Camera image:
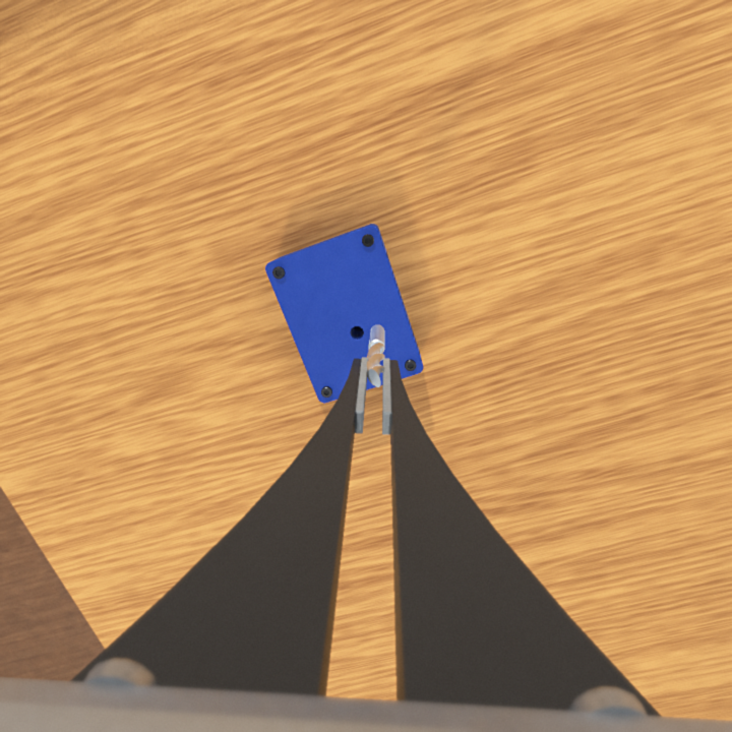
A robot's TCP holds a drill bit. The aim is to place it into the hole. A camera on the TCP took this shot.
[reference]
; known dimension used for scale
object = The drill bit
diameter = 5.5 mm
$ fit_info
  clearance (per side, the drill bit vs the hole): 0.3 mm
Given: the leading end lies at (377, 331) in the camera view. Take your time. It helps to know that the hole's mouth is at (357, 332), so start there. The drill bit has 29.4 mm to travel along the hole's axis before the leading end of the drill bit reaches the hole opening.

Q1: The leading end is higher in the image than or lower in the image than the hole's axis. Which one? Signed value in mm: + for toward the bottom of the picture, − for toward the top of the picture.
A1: -8.4
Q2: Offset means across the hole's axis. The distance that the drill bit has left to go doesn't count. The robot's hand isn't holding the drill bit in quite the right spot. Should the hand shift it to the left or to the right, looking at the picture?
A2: It should shift it to the left.
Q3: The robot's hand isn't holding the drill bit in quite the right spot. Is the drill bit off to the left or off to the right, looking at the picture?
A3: It's off to the right.
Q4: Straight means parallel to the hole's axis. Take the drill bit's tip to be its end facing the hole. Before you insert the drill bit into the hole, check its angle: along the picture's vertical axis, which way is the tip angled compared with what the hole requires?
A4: Down
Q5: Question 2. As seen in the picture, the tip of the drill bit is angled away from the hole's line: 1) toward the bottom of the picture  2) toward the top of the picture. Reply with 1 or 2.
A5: 1
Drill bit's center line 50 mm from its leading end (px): (375, 365)
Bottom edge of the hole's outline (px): (357, 339)
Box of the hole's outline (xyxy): [350, 326, 363, 339]
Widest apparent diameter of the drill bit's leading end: 11 px
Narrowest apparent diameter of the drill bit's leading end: 11 px
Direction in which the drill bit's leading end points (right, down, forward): [0.04, -0.27, 0.96]
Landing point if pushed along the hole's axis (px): (378, 315)
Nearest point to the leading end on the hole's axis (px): (353, 351)
